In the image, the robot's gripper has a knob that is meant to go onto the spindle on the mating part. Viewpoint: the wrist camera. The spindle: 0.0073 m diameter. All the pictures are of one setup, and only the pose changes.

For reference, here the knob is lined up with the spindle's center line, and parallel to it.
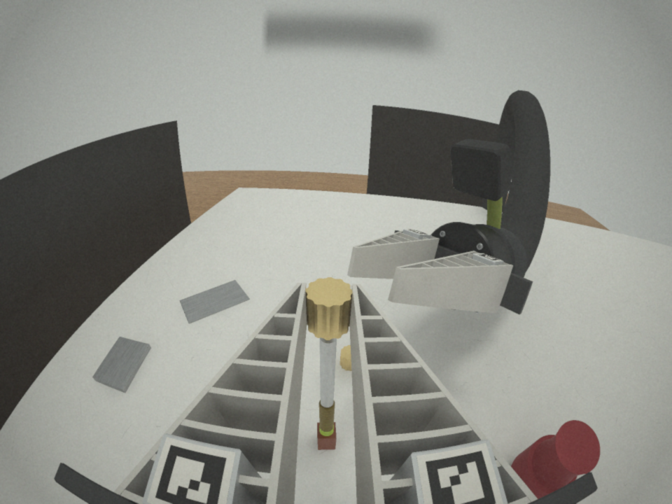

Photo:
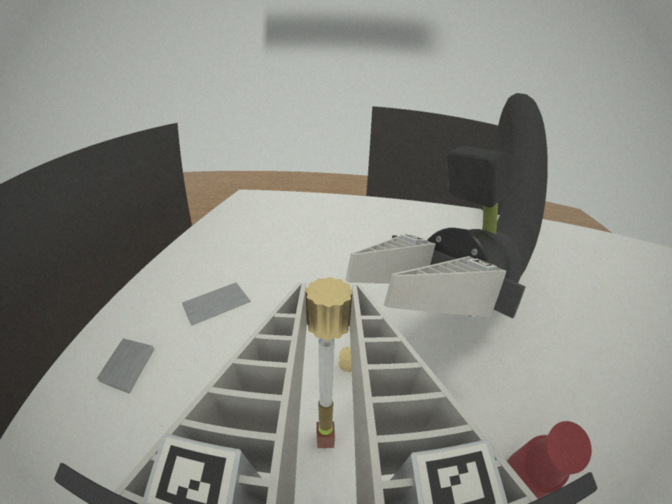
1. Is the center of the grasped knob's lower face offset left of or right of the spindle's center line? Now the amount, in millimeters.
right, 0.7 mm

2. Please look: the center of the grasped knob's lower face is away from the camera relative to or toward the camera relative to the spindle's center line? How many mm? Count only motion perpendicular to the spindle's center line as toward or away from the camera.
toward, 3.7 mm
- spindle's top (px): x=326, y=338
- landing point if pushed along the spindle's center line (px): x=328, y=345
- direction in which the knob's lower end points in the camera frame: [-0.03, 0.86, 0.50]

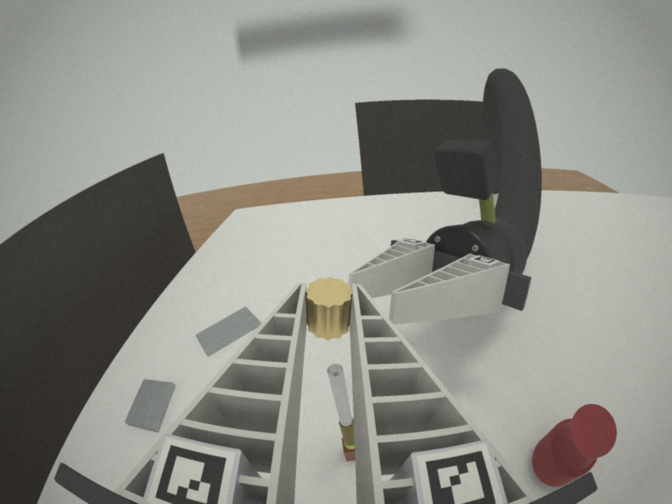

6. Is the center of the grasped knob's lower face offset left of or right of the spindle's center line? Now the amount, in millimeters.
right, 1.1 mm

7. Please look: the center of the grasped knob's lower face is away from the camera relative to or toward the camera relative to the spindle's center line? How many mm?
away, 4.6 mm
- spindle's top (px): x=334, y=368
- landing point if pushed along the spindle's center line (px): x=335, y=360
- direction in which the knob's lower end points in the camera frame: [-0.03, 0.86, 0.50]

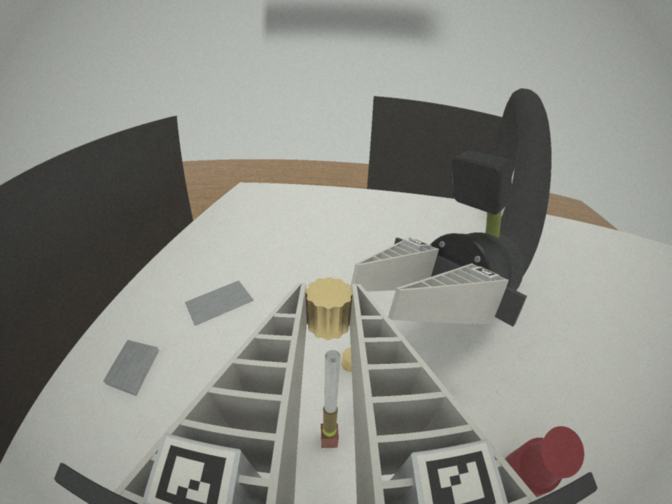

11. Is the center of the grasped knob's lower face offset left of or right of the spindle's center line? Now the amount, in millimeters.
left, 2.2 mm

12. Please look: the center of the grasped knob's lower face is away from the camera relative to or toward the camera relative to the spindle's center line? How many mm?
0.0 mm
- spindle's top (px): x=332, y=354
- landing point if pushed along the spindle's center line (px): x=327, y=354
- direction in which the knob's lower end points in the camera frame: [-0.03, 0.84, 0.54]

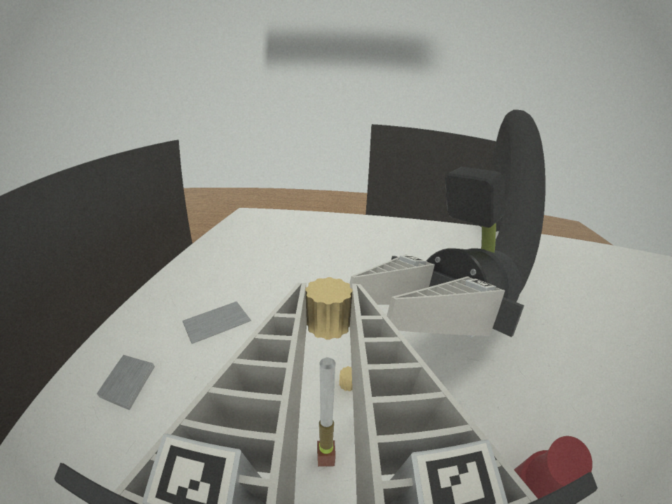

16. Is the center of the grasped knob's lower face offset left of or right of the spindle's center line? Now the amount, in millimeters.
right, 0.1 mm

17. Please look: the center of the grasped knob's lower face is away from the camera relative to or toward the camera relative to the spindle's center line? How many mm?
0.0 mm
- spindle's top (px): x=327, y=361
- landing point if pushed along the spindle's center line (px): x=327, y=361
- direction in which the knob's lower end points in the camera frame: [-0.02, 0.89, 0.45]

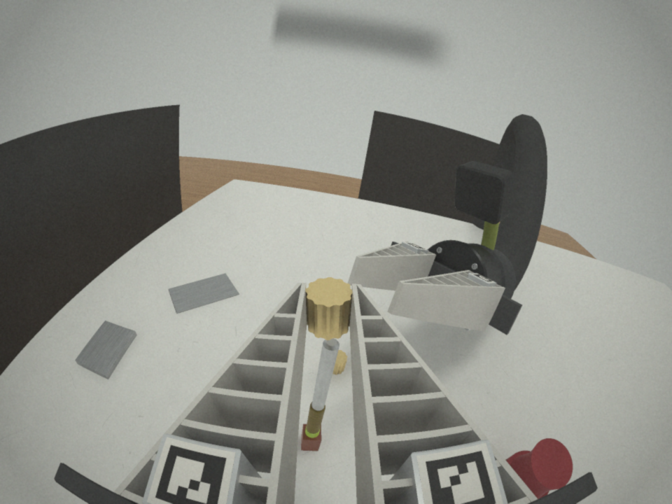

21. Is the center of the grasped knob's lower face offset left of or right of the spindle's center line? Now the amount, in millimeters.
left, 2.7 mm

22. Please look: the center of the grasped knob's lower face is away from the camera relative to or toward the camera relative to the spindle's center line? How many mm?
toward, 0.5 mm
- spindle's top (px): x=331, y=342
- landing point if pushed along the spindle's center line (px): x=325, y=341
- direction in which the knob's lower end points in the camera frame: [-0.03, 0.86, 0.50]

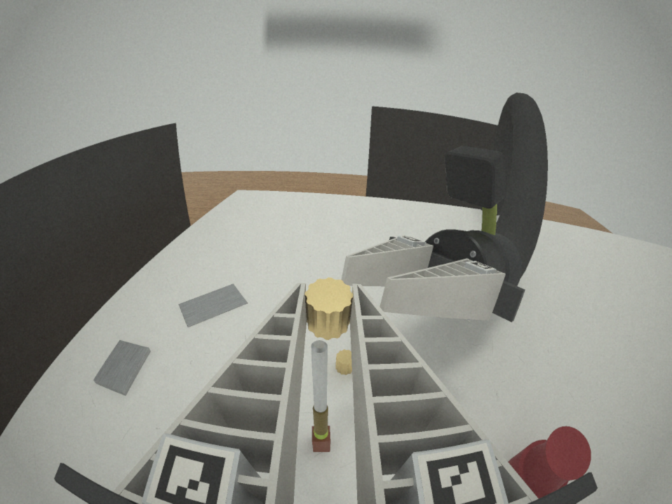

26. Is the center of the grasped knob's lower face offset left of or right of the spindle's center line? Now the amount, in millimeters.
right, 3.6 mm

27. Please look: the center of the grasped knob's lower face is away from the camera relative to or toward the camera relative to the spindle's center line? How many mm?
away, 1.4 mm
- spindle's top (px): x=319, y=344
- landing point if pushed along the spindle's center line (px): x=327, y=342
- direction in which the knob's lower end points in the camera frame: [-0.04, 0.77, 0.64]

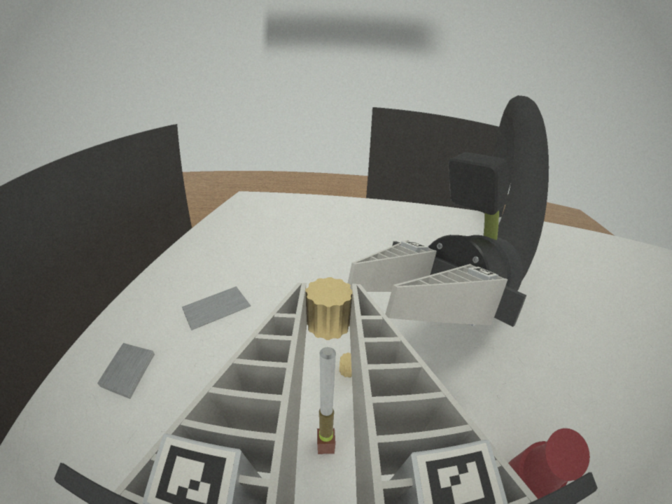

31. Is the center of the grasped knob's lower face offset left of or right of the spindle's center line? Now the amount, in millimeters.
0.0 mm

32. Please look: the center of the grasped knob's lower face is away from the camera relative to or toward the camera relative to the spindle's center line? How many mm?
0.0 mm
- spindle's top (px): x=327, y=351
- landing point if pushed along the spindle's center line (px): x=327, y=351
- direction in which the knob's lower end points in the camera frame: [-0.04, 0.86, 0.50]
